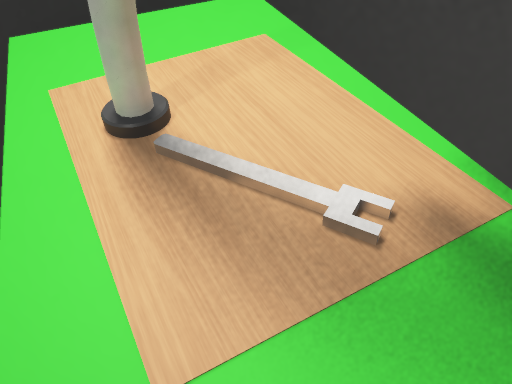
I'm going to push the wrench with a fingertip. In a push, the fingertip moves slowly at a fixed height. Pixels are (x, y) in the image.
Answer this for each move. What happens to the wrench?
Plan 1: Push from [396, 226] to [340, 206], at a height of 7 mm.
It slides along with almost no turn.
